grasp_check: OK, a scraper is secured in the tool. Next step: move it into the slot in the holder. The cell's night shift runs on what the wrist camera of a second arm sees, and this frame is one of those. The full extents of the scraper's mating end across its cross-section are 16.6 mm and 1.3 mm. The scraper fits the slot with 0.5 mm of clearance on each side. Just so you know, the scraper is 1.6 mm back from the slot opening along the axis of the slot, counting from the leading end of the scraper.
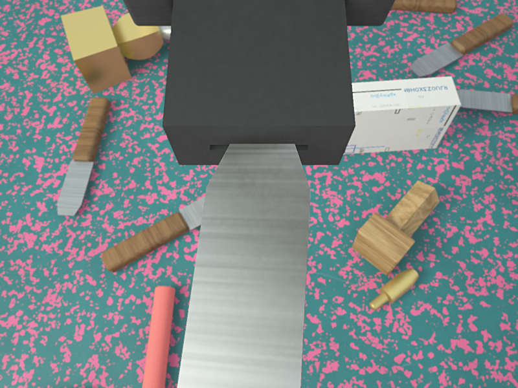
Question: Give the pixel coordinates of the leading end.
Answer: [262, 144]
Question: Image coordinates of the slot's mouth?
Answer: [258, 147]
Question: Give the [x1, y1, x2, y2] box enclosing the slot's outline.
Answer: [208, 144, 309, 150]
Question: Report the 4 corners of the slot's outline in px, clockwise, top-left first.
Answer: [208, 144], [309, 144], [308, 150], [209, 150]
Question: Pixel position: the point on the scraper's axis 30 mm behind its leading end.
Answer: [243, 334]
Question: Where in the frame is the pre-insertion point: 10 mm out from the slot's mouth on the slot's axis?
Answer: [258, 201]
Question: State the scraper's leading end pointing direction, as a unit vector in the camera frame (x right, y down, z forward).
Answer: [0.09, -0.93, 0.37]
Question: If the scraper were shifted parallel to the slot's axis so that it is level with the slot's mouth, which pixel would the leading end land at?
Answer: [262, 136]
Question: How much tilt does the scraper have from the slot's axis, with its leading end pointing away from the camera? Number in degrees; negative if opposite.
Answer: 1.4
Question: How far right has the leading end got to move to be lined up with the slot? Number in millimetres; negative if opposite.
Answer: -1
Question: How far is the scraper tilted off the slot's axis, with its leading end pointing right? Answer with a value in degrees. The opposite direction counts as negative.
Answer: 5.1
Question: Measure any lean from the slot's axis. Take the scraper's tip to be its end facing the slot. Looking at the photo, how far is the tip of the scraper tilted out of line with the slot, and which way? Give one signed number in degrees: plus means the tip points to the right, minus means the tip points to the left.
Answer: 5.1°
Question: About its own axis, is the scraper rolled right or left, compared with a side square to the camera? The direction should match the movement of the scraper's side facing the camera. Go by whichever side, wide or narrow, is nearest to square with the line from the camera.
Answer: left
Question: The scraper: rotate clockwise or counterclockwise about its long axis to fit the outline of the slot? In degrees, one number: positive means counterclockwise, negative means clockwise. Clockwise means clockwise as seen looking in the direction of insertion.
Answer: -9.9
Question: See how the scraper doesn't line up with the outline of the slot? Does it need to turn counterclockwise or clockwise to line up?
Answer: clockwise
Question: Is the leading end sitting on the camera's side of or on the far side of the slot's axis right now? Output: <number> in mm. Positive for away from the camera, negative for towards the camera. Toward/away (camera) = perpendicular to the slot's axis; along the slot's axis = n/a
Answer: -4
